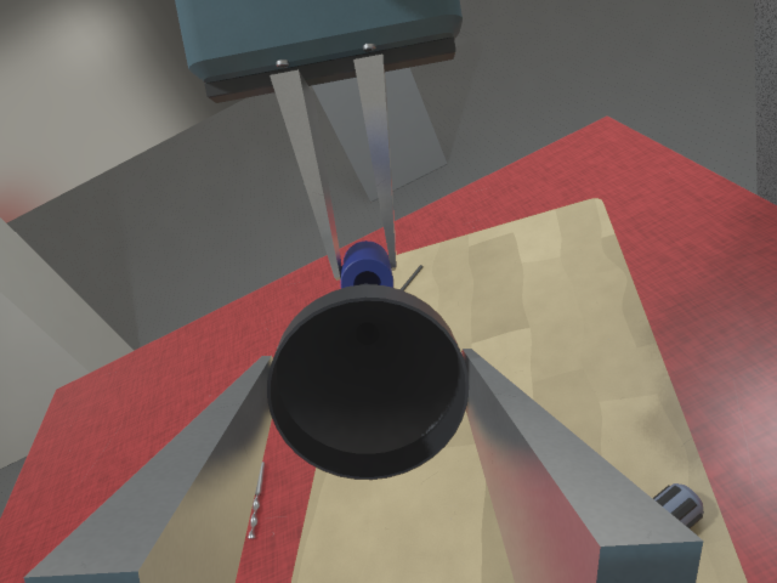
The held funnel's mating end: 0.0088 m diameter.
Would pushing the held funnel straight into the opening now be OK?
Yes. It's lined up and straight, so push it straight in.
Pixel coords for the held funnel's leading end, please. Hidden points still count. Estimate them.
(366,292)
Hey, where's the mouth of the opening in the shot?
(367,284)
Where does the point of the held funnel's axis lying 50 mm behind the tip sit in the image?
(367,344)
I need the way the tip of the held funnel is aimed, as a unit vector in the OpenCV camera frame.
[-0.06, -0.29, 0.96]
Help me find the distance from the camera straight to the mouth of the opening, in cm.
21.5 cm
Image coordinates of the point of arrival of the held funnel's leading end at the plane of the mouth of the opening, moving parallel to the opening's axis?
(365,284)
